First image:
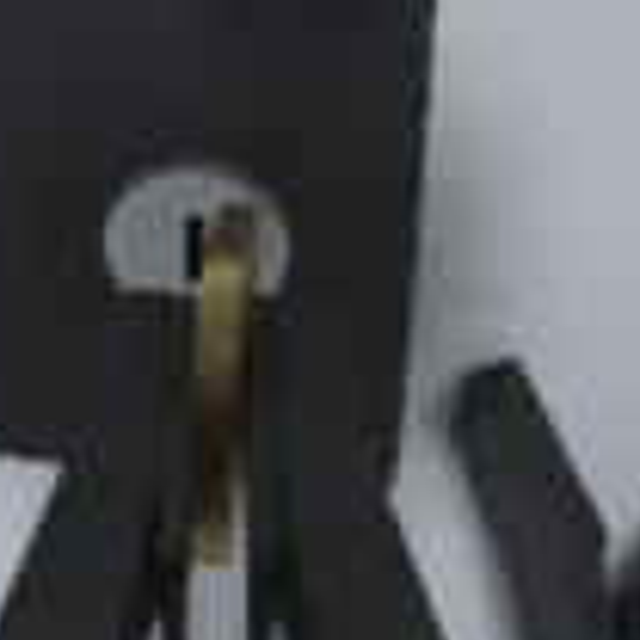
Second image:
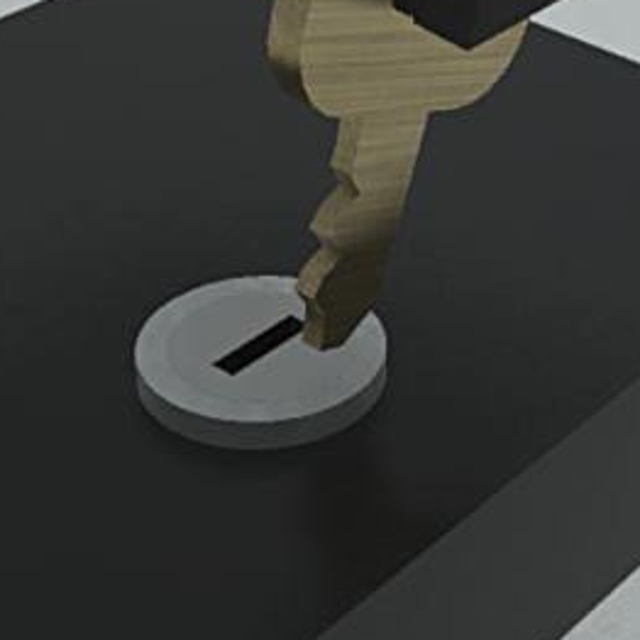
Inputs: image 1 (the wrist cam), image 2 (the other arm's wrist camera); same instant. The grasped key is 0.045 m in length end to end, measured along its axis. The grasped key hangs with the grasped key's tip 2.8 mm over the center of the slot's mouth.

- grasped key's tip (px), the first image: (251, 269)
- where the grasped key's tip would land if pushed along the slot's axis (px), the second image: (322, 375)
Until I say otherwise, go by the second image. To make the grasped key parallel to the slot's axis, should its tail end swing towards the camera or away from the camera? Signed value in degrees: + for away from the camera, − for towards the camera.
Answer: -13
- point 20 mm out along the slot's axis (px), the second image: (257, 113)
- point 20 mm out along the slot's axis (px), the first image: (166, 375)
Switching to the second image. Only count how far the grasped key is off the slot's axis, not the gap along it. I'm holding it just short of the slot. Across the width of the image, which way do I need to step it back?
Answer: To the left.
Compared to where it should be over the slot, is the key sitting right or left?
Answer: right
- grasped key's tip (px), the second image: (321, 344)
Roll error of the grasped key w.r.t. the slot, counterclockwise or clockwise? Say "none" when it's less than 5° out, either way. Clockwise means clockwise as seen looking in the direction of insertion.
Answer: none
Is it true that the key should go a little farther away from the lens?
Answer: Yes
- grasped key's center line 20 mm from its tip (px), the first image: (236, 334)
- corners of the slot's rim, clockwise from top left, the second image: (210, 365), (290, 314), (312, 326), (232, 377)
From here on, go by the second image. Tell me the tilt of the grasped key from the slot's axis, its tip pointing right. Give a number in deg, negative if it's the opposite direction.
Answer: -14
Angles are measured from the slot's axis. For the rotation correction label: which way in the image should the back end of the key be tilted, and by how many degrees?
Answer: Left, 14°
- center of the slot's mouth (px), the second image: (262, 345)
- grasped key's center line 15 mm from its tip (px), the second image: (372, 153)
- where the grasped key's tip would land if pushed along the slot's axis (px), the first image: (254, 253)
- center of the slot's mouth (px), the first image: (195, 250)
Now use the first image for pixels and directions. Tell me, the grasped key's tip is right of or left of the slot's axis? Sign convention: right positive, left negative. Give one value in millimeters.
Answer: 6
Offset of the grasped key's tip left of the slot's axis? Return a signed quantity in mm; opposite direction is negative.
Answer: -6
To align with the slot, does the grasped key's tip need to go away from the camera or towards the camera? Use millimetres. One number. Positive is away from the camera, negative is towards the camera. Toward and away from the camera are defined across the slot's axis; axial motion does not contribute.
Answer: 1
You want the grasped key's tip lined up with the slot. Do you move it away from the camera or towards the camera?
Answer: away
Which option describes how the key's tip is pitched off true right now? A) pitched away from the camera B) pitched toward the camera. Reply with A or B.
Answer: A
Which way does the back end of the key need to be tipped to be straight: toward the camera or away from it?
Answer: The back end needs to be tipped away from the camera.
